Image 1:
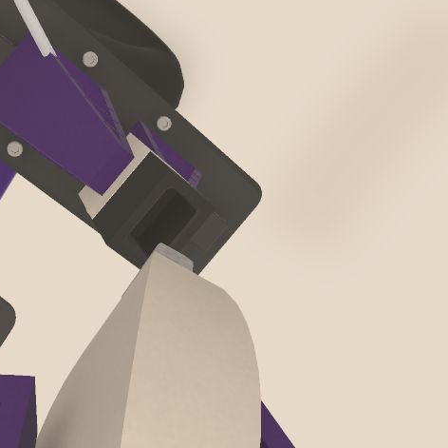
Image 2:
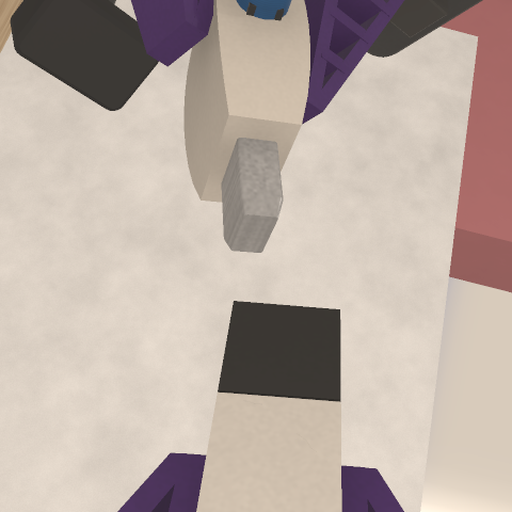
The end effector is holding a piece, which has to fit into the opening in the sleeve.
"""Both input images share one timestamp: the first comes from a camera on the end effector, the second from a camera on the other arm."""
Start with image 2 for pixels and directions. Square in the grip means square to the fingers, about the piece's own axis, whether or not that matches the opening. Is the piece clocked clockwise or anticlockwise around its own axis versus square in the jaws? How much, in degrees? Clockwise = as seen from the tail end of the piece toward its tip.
26° clockwise
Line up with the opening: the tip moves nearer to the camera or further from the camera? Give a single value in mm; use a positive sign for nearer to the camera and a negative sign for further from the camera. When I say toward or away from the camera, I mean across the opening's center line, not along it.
-4.3
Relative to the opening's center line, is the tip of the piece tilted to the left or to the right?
Right
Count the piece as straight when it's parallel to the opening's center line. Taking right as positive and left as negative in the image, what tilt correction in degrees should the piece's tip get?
-10°
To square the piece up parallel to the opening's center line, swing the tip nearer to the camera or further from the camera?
Nearer
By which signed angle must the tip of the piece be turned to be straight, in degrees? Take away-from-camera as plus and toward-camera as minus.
-20°
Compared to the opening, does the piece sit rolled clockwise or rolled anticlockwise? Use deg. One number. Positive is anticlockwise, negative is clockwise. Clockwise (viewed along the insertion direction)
12
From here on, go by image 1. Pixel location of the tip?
(158, 271)
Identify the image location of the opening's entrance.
(162, 226)
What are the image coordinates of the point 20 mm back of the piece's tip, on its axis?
(147, 343)
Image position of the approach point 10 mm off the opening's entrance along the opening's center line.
(176, 242)
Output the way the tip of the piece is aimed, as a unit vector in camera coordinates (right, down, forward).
[0.07, -0.41, 0.91]
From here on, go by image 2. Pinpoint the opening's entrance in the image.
(282, 361)
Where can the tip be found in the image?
(253, 234)
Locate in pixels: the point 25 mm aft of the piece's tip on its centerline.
(245, 122)
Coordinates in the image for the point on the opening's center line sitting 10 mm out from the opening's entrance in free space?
(286, 314)
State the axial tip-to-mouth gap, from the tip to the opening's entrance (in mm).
24.0
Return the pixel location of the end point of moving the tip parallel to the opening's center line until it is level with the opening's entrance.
(237, 334)
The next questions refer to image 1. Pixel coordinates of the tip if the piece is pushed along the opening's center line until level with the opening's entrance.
(127, 225)
